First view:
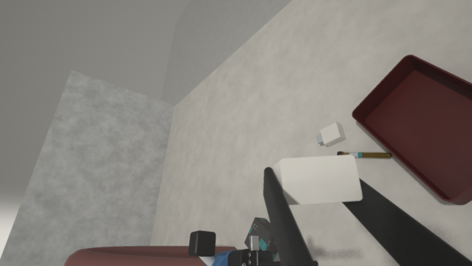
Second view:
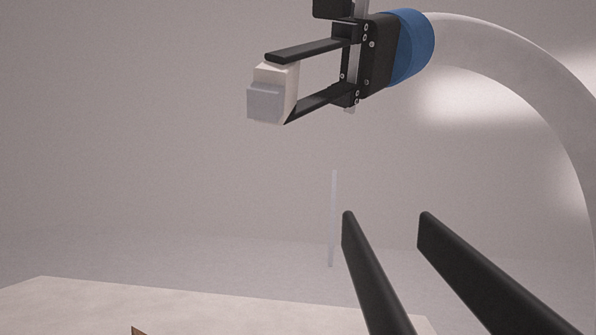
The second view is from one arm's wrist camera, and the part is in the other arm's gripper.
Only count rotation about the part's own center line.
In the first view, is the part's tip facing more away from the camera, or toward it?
away
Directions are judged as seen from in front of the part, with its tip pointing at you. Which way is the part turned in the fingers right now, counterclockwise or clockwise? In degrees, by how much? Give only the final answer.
clockwise, 4°
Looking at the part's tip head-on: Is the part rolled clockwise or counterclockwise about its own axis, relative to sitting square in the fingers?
clockwise
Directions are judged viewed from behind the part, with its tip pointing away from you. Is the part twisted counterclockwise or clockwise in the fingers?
counterclockwise
